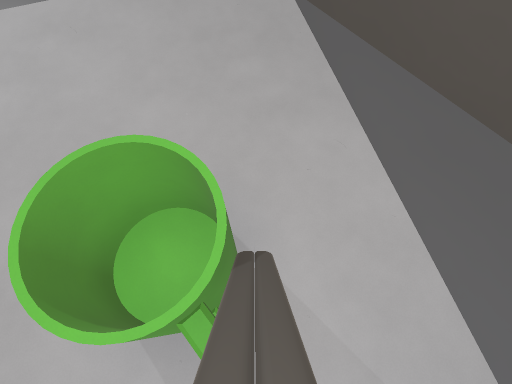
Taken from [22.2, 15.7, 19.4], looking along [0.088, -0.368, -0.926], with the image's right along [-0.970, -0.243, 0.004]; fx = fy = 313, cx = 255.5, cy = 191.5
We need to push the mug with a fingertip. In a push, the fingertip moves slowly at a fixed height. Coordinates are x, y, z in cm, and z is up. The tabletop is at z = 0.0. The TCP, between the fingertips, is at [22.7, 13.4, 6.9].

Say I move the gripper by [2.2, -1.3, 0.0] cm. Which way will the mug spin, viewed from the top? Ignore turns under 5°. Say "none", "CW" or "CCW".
CCW

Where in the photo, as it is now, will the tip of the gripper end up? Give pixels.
[211, 211]
